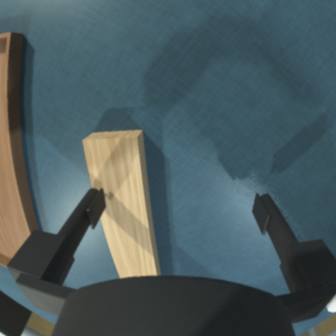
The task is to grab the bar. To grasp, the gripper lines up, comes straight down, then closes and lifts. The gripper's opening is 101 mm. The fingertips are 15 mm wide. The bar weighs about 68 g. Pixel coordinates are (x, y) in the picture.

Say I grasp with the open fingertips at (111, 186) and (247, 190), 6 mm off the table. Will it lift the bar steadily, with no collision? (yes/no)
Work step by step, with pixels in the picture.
Way in: a finger hits the bar at (106, 203).
Answer: no
